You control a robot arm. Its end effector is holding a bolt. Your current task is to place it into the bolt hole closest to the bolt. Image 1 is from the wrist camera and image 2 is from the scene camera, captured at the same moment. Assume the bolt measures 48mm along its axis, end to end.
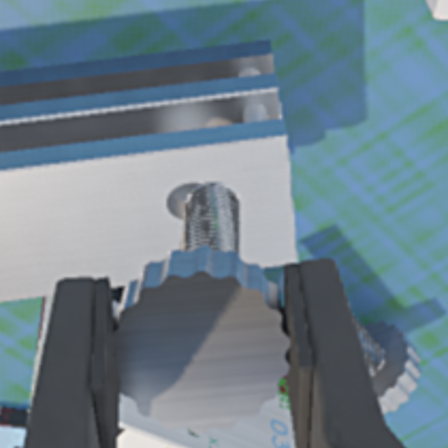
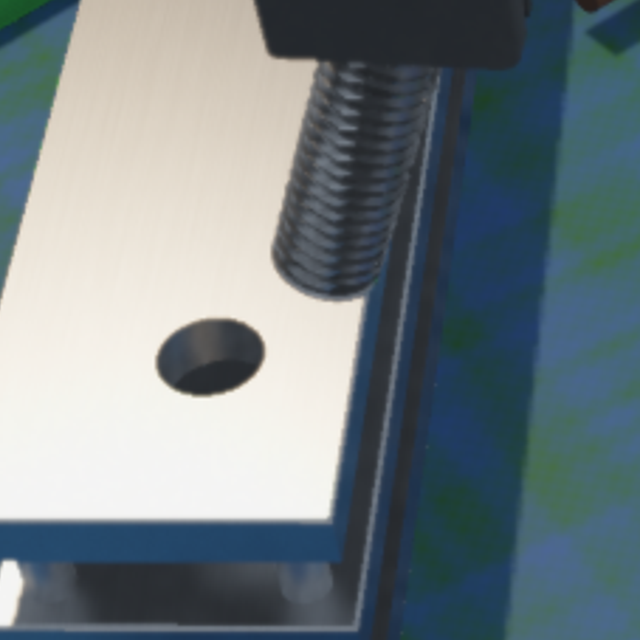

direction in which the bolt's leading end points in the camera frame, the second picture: [-0.32, 0.60, 0.73]
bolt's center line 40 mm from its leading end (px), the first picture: [202, 323]
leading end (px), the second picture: [324, 265]
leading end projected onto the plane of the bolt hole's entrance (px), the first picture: [208, 146]

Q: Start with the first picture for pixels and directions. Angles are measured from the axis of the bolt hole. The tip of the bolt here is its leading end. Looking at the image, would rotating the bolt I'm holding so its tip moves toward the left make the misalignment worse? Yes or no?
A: No

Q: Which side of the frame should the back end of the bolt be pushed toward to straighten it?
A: Right
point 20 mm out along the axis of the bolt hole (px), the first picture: [195, 277]
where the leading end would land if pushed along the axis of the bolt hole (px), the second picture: [352, 395]

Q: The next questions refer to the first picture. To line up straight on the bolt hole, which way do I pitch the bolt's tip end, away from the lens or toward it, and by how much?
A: Toward the lens, 20°

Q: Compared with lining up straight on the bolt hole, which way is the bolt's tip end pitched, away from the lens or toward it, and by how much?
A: Away from the lens, 20°

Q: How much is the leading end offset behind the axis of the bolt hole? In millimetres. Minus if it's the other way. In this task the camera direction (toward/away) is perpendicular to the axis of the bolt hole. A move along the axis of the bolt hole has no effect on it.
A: -14.3

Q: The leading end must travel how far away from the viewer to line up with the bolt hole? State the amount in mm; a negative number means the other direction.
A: 14.3
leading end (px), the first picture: [213, 205]
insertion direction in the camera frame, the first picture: [-0.11, -0.54, 0.84]
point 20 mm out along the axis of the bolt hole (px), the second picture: [167, 198]
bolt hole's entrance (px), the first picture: [192, 202]
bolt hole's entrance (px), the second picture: [210, 356]
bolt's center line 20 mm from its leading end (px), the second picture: [371, 93]

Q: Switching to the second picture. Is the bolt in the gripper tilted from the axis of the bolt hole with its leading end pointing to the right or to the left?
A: left

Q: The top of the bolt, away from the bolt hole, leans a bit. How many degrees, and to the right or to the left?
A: 20° to the right
